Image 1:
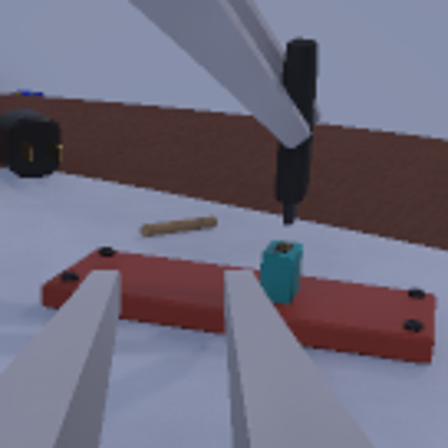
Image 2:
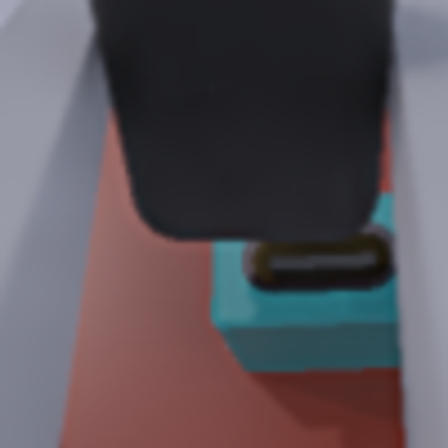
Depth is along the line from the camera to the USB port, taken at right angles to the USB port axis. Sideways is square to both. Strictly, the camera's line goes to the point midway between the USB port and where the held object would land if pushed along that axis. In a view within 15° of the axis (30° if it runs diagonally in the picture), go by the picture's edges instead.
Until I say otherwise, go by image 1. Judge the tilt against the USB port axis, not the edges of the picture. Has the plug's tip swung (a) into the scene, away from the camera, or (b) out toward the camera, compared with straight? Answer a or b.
a
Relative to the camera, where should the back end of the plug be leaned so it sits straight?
Away from the camera
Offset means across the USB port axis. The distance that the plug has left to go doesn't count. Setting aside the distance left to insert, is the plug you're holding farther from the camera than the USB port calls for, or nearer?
Farther
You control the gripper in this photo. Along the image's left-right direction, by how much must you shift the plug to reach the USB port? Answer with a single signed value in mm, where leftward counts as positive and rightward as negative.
+1.0 mm
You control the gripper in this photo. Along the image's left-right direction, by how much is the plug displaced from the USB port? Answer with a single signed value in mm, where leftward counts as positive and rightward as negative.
-1.0 mm
